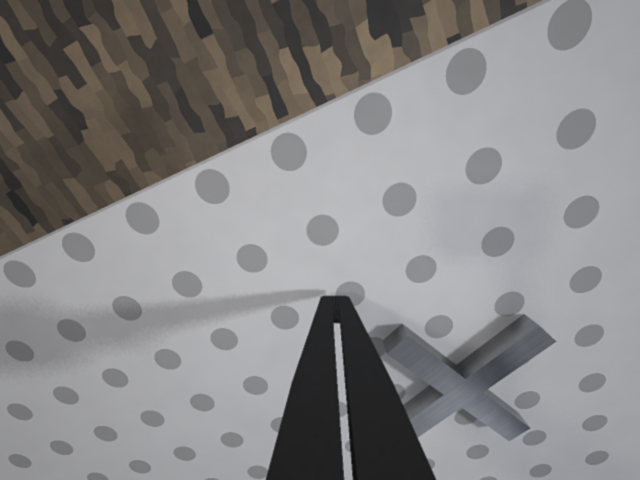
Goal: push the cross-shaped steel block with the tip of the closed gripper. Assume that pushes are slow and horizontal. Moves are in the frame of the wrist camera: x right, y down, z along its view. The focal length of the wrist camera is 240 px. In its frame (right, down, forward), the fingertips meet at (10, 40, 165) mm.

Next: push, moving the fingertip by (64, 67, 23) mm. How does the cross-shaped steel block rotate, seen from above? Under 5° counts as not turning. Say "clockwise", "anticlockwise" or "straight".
anticlockwise

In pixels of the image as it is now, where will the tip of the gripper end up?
(415, 375)

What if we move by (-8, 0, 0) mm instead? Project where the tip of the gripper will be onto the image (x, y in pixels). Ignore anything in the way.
(323, 297)

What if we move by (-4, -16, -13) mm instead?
(329, 277)

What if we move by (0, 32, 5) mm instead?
(334, 340)
